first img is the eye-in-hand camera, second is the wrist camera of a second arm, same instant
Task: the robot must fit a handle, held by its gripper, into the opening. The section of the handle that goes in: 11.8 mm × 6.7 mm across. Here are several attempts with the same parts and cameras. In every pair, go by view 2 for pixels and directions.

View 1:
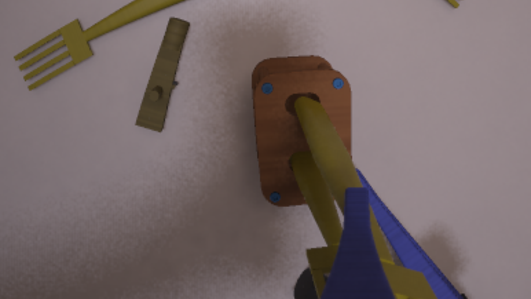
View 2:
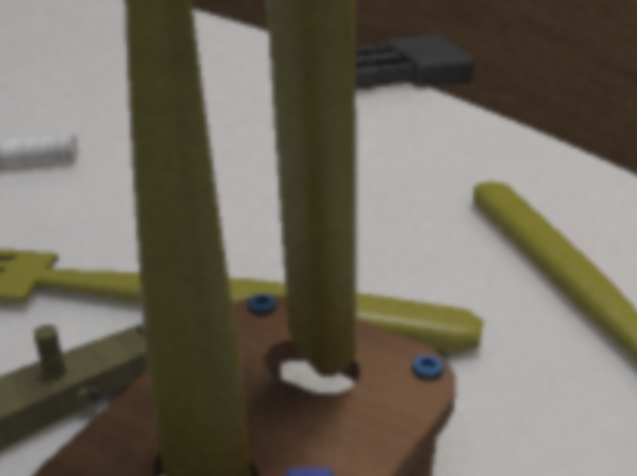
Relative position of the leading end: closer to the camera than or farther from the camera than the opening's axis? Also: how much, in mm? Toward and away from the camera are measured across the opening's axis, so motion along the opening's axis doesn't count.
closer, 1 mm
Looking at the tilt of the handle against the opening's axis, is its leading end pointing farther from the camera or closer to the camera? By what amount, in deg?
farther, 3.2°

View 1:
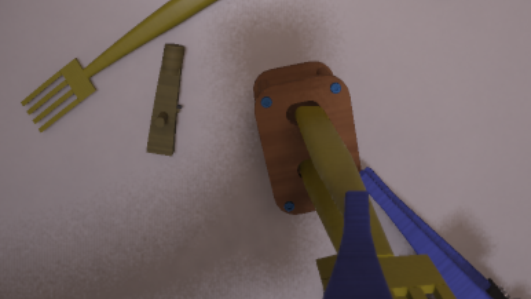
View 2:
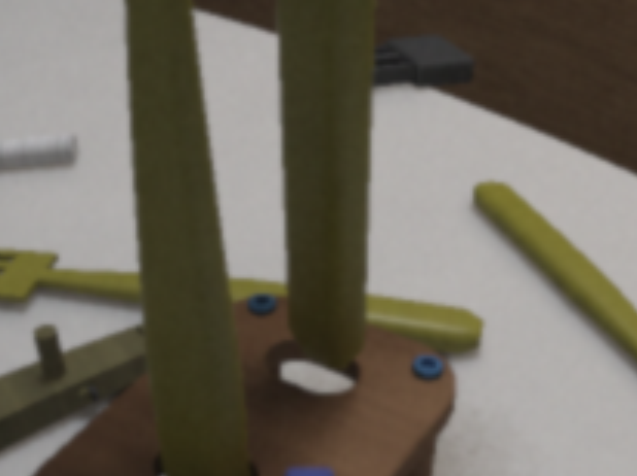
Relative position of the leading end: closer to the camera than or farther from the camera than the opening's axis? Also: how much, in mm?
0 mm
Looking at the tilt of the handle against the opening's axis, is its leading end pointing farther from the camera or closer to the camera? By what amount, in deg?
farther, 1.9°

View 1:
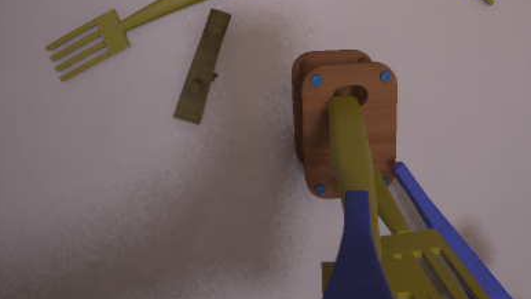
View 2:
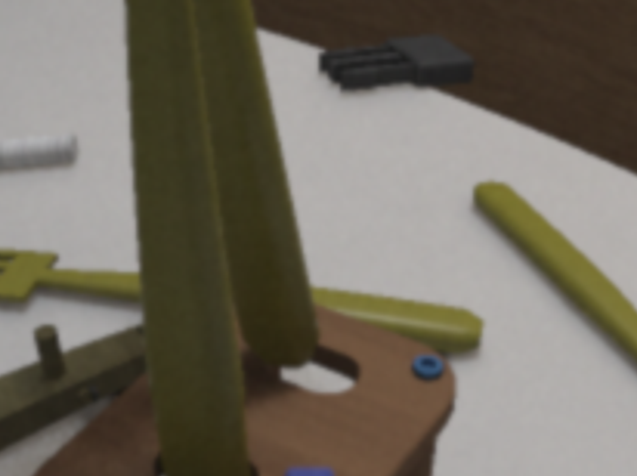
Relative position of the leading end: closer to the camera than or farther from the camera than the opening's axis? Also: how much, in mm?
farther, 1 mm
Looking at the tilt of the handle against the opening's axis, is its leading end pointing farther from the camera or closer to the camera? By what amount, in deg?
closer, 2.2°

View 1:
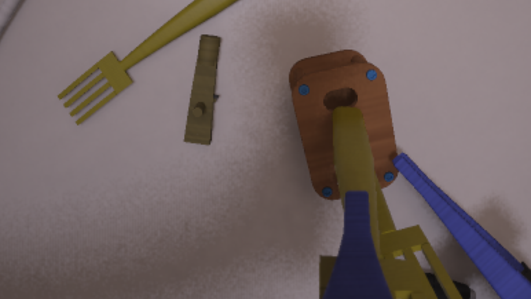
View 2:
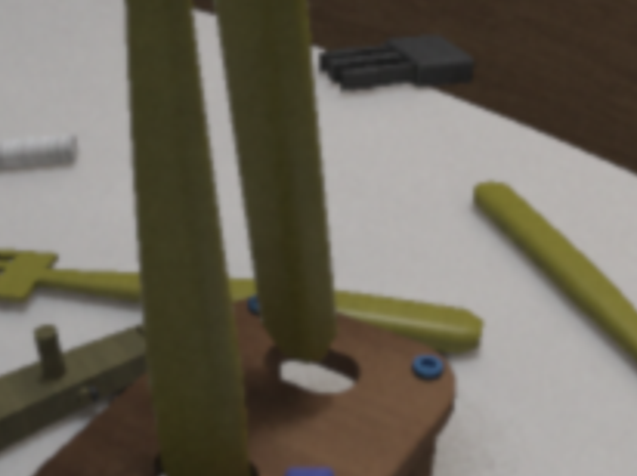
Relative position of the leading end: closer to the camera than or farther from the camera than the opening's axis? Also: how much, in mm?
closer, 4 mm
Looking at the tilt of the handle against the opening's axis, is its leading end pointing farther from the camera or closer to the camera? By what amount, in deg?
closer, 4.3°

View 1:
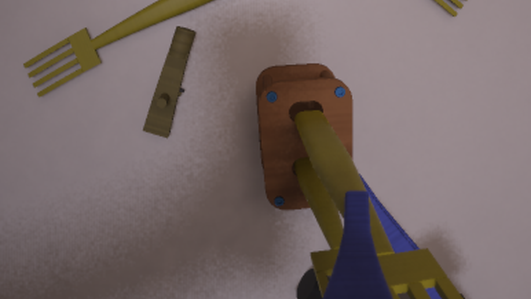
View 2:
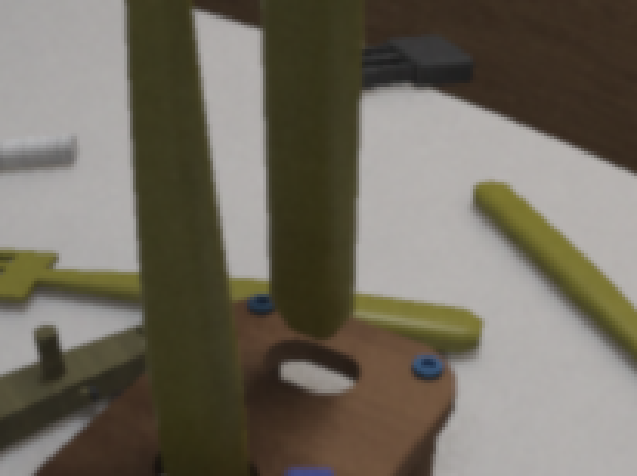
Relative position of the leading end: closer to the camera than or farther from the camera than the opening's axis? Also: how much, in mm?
0 mm
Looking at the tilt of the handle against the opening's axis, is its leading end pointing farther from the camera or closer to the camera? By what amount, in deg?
0.0°
